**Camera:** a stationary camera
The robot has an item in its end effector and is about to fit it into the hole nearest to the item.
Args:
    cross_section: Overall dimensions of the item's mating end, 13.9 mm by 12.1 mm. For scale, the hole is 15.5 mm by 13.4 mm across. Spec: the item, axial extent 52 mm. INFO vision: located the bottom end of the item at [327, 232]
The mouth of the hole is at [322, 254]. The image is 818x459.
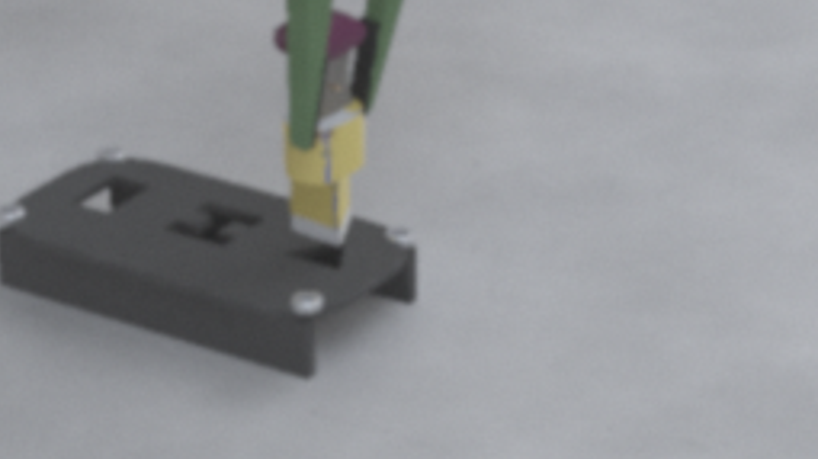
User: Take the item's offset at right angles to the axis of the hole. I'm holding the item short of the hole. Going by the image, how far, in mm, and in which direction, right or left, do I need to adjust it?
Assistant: 1 mm, left

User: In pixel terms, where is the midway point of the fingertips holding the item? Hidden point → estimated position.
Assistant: [330, 128]

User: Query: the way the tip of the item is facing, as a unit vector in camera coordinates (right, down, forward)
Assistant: [-0.02, 0.85, 0.52]

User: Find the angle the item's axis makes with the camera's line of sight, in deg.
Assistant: 63°

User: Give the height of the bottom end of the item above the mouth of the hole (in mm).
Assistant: 4 mm

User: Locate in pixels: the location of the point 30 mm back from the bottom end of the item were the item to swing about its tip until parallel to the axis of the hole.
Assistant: [323, 108]

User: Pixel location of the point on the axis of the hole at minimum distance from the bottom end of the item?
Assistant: [321, 236]

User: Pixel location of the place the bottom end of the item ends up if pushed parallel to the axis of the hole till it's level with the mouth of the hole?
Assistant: [328, 249]

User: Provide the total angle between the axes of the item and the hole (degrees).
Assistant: 0°
